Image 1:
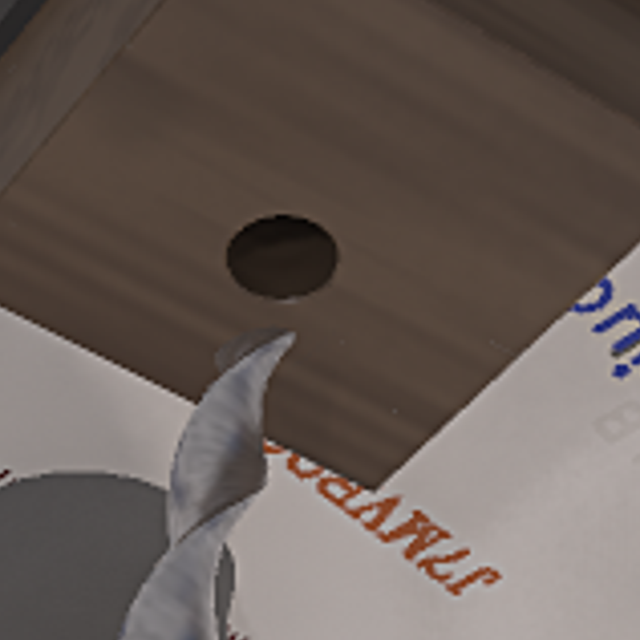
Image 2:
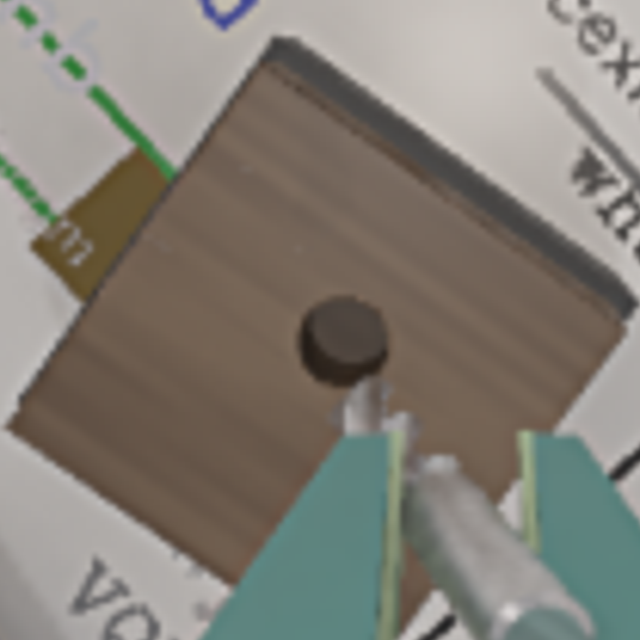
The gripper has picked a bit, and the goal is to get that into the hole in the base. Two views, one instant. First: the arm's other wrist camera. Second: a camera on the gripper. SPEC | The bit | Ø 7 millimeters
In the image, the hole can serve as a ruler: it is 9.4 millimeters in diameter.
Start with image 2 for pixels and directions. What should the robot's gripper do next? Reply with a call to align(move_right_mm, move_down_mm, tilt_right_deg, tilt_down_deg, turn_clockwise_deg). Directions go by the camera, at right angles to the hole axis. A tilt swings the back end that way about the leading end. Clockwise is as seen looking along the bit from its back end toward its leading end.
align(-2.3, -4.1, -11, -3, 0)
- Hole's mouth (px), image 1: [282, 260]
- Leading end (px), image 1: [255, 346]
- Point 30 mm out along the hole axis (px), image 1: [288, 539]
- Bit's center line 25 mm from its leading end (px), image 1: [187, 590]
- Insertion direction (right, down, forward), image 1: [0.01, -0.57, 0.82]
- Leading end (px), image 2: [359, 403]
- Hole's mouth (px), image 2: [343, 343]
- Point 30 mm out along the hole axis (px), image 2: [326, 383]
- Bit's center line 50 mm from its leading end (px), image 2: [454, 529]
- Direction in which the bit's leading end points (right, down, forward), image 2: [-0.19, -0.21, 0.96]
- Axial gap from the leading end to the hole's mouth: 14.4 mm
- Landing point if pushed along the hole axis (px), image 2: [365, 382]
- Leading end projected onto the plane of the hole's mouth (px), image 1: [254, 223]
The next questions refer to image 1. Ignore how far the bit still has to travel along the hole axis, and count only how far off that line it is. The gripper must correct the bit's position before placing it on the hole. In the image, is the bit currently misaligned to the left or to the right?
To the left
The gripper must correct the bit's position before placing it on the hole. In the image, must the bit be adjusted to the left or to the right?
To the right
